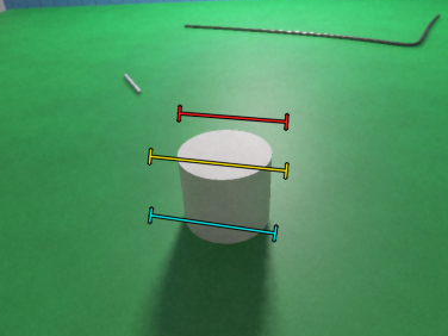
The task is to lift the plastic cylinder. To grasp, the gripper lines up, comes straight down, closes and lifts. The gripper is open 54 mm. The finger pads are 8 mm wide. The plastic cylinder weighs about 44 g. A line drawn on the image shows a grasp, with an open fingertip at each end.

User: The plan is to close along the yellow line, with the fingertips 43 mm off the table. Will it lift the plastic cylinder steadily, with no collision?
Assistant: No.
